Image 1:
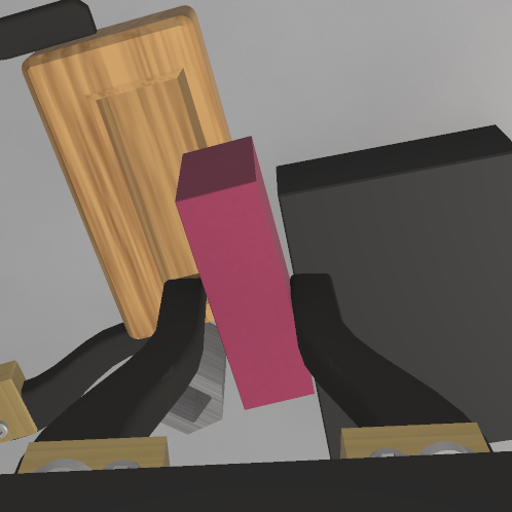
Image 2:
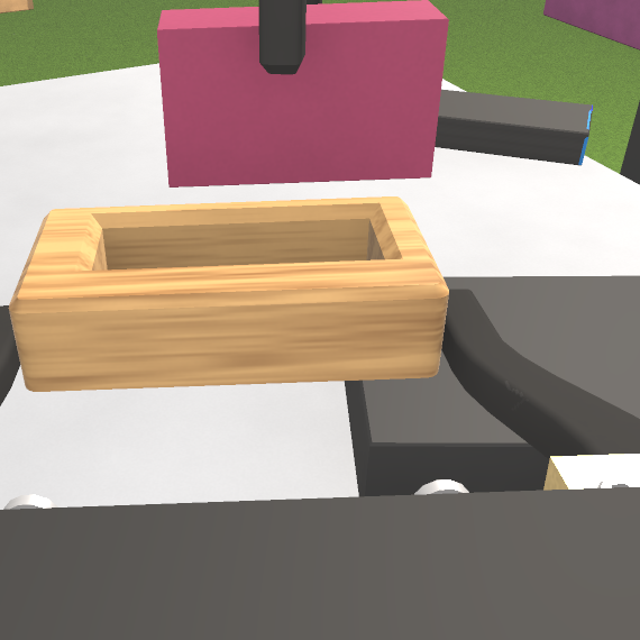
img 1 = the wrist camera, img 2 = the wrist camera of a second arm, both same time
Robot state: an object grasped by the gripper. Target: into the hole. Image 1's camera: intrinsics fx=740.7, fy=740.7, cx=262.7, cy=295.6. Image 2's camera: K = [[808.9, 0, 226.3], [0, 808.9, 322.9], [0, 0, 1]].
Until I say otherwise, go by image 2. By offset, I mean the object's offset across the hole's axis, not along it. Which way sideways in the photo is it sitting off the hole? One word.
right
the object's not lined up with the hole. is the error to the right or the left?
to the right
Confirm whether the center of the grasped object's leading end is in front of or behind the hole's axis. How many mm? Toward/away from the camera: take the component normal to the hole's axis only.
14 mm behind
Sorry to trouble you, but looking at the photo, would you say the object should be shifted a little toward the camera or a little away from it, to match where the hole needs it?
toward
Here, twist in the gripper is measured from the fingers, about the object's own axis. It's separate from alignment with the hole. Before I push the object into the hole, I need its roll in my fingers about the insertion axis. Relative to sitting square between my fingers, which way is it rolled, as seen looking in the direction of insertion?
Counterclockwise
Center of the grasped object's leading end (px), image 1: [246, 244]
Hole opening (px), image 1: [172, 201]
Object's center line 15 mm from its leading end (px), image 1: [248, 277]
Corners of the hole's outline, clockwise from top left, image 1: [93, 102], [176, 80], [240, 287], [168, 305]
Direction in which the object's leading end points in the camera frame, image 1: [-0.05, -0.48, 0.88]
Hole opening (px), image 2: [236, 234]
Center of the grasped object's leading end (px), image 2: [296, 167]
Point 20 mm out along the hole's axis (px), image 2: [233, 117]
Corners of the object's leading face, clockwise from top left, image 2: [172, 157], [413, 148], [431, 178], [168, 187]
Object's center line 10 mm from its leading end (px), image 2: [297, 111]
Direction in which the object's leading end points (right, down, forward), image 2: [0.03, 0.84, 0.54]
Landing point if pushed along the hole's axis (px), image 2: [295, 199]
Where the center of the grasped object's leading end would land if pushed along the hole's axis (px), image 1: [245, 232]
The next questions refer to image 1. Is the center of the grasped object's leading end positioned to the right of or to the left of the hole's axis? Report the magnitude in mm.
16 mm right
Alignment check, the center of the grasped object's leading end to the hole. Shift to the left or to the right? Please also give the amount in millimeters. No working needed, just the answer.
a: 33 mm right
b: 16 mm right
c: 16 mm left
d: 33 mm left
c
